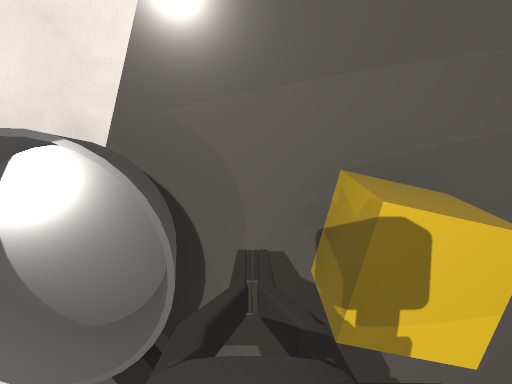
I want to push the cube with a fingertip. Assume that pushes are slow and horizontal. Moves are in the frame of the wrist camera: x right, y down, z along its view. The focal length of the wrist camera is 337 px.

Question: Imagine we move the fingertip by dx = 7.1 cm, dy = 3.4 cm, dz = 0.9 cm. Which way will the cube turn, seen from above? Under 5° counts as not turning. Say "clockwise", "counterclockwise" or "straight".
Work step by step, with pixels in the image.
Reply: The push goes from (252, 263) to (395, 327).
In the image, it goes mostly right.
The center of mass is at (400, 257). Projected to the push's height, it's at (410, 267).
The push's line passes below the center of mass.
Pushing right, below the center of mass, turns it counterclockwise.
Answer: counterclockwise

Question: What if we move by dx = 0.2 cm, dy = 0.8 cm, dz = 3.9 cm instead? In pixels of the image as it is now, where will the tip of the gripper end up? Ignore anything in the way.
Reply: (257, 263)

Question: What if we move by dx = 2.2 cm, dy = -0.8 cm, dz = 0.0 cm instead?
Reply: (298, 247)

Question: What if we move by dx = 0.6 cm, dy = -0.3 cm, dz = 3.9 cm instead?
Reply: (263, 244)

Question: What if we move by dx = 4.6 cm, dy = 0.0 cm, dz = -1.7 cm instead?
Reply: (360, 272)

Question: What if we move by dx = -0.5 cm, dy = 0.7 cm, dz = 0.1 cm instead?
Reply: (242, 278)

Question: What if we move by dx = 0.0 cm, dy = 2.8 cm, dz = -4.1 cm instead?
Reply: (251, 367)
